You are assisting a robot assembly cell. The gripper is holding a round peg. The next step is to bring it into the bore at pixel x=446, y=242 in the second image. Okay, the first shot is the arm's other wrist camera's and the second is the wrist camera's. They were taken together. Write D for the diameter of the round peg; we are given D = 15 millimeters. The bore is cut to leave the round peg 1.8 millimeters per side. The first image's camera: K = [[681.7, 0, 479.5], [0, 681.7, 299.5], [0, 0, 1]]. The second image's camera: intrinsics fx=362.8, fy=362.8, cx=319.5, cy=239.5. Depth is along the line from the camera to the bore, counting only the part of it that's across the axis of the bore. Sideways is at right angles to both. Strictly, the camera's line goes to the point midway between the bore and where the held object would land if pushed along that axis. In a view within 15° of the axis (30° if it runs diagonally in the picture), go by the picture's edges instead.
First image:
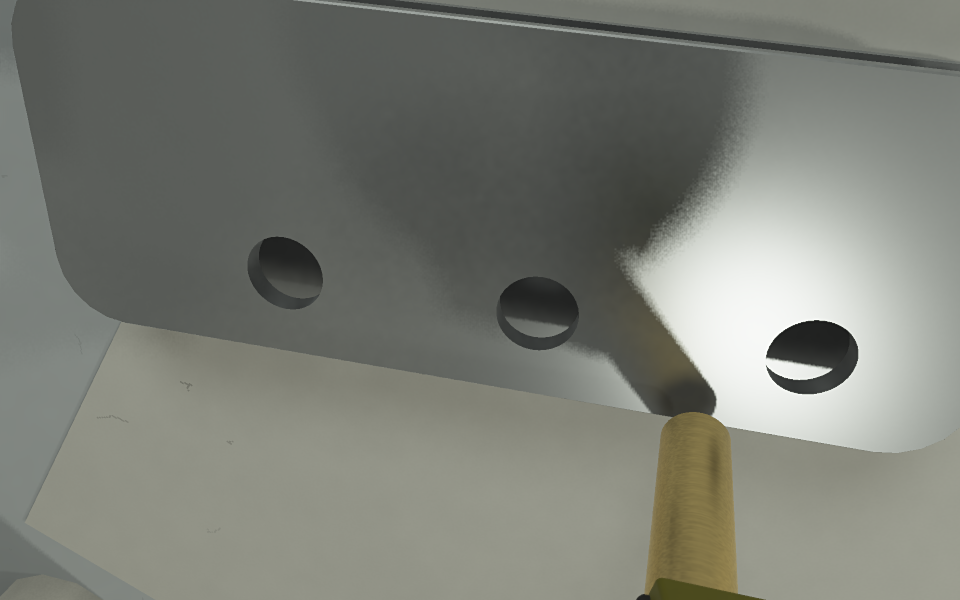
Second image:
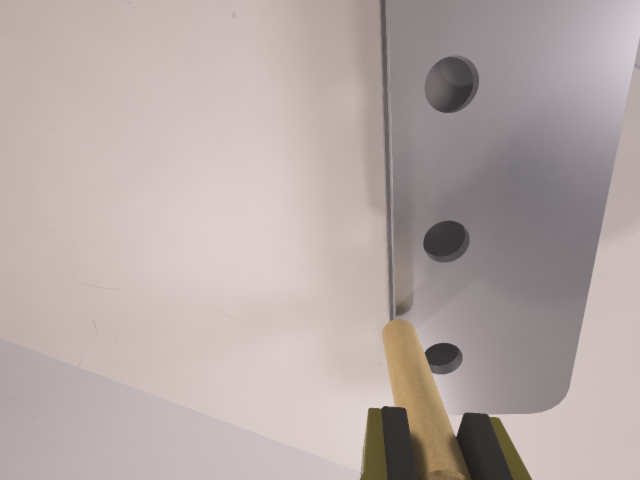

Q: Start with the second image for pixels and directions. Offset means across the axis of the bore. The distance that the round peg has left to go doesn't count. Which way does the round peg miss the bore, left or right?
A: left
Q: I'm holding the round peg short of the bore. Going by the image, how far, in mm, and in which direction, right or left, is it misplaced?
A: 32.3 mm, left
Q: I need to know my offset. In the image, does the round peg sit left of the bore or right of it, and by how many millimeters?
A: Left of it, 32.3 mm
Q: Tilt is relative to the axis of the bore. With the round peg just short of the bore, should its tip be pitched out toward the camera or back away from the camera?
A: Out toward the camera
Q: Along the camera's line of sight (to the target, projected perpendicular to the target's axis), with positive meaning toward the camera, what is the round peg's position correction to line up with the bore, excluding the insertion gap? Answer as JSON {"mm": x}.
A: {"mm": 30.3}
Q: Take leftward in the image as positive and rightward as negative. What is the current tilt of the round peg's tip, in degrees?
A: 2°
